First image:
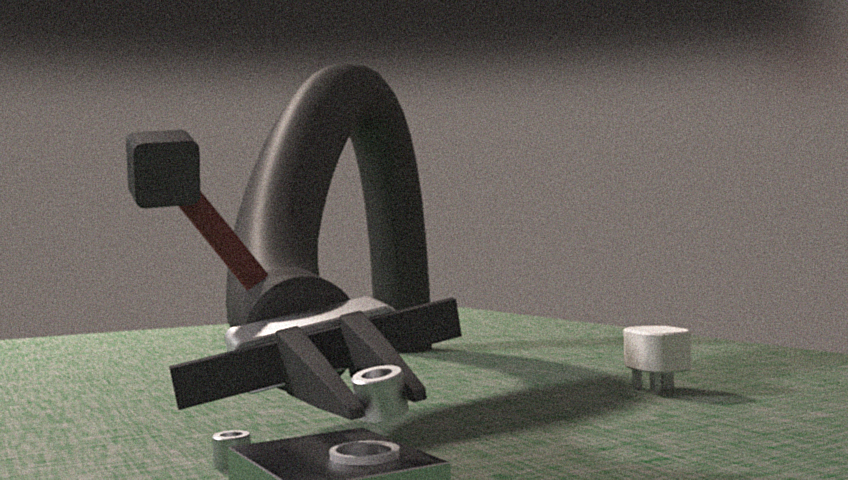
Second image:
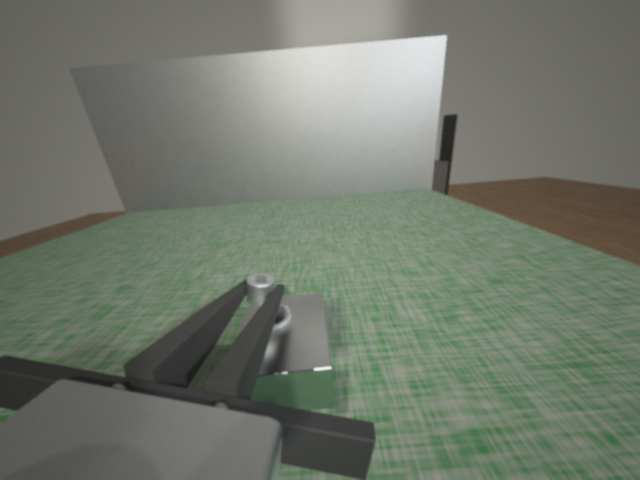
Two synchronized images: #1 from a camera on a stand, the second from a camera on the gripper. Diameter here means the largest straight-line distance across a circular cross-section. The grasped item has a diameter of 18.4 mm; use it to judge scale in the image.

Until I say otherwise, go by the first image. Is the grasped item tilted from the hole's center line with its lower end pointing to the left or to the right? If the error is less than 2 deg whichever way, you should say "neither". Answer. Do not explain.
right
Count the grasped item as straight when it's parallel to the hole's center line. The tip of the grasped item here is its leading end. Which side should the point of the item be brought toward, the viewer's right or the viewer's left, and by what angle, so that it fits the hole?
The viewer's left, 8°
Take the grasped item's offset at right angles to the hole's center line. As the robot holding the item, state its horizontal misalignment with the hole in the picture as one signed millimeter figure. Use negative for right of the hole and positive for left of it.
-7.2 mm
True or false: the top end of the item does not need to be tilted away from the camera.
False
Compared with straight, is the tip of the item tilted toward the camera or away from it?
The tip is tilted 8° away from the camera.
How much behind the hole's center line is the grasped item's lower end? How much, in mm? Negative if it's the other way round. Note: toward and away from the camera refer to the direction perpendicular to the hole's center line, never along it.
0.6
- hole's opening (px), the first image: (364, 448)
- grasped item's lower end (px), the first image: (383, 412)
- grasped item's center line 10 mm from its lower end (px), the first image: (379, 386)
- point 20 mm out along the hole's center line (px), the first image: (363, 392)
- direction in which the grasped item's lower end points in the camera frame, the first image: [0.16, 0.98, 0.15]
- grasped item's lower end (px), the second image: (260, 298)
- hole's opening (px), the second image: (272, 314)
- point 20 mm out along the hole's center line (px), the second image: (268, 290)
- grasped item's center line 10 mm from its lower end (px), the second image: (260, 285)
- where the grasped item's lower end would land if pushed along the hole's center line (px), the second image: (263, 313)
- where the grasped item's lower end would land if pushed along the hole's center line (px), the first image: (384, 447)
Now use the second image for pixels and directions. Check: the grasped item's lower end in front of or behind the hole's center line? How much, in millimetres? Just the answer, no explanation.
behind, 4.2 mm
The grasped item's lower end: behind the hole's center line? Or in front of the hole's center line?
behind
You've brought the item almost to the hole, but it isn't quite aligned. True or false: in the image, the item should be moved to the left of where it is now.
False
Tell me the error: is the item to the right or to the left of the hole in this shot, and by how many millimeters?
To the left, 5.8 millimeters
